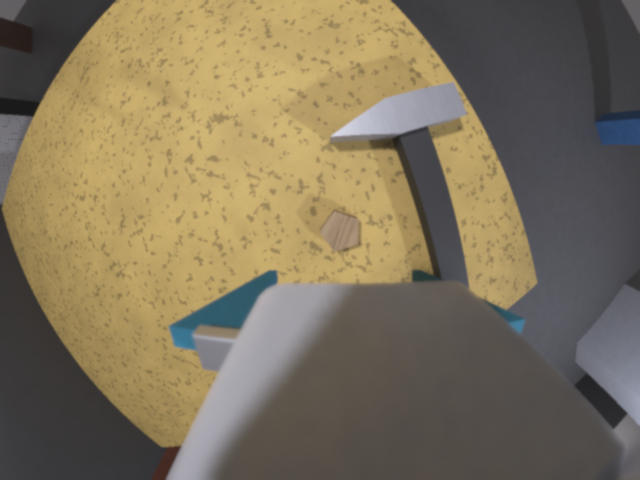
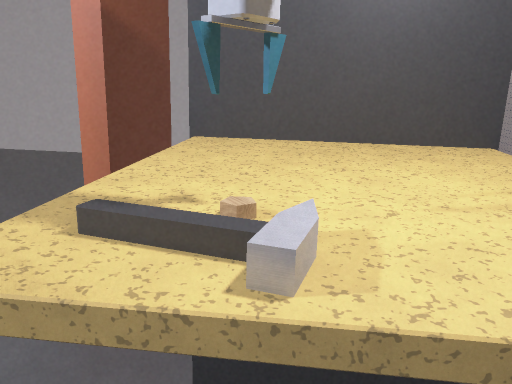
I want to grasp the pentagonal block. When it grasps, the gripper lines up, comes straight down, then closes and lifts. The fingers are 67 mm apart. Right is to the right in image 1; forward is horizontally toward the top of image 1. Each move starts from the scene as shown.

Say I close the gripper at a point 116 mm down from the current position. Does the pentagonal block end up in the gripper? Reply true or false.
true

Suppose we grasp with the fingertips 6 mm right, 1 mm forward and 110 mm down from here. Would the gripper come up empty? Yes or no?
No

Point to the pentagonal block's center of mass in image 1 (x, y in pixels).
(340, 230)

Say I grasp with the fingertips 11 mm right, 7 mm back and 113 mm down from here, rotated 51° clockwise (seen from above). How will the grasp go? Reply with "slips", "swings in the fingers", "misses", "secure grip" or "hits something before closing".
secure grip

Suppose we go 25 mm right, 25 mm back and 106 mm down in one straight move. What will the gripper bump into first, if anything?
Nothing

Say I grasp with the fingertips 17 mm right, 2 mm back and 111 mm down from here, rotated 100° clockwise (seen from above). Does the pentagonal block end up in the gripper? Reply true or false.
true

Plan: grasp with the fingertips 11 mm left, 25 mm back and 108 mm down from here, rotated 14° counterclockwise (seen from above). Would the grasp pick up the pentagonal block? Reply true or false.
false

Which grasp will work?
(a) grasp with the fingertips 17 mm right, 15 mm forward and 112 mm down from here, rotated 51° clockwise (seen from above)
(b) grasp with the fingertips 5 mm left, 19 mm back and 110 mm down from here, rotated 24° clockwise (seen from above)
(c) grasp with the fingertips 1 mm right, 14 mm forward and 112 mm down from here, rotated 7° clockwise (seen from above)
(c)

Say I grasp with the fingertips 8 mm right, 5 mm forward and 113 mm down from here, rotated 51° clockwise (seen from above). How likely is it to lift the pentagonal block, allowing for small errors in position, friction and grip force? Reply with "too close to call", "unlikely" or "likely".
likely
